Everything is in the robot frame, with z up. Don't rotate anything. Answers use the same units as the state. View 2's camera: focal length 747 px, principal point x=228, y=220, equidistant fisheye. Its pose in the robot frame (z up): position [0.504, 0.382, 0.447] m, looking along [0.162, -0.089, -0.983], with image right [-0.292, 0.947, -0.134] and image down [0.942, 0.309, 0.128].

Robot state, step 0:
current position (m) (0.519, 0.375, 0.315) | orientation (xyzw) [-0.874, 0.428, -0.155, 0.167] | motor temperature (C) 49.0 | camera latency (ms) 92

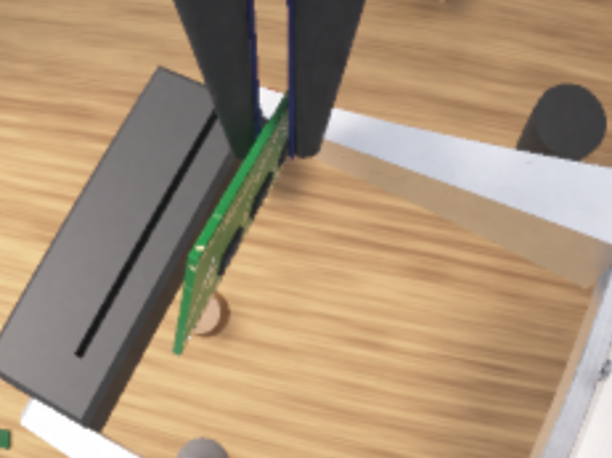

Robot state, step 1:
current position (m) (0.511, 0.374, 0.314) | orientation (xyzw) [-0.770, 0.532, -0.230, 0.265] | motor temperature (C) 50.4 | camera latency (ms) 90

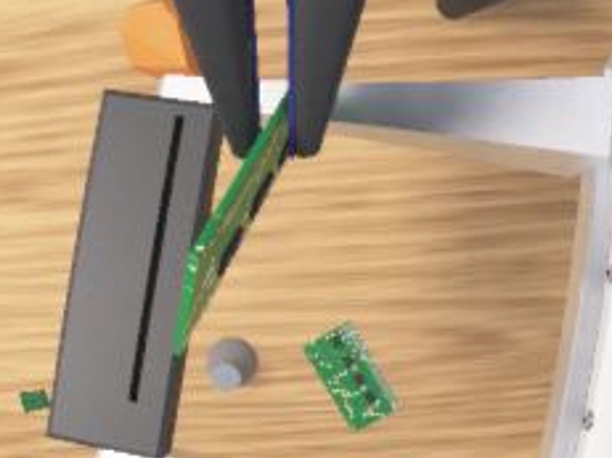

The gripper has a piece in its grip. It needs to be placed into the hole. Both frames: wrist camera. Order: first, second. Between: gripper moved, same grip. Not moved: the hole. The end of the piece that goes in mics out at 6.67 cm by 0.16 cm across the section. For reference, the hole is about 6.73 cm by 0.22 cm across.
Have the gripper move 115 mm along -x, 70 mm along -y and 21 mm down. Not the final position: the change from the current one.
(-0.115, -0.070, -0.021)
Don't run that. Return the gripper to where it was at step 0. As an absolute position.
(0.519, 0.375, 0.315)
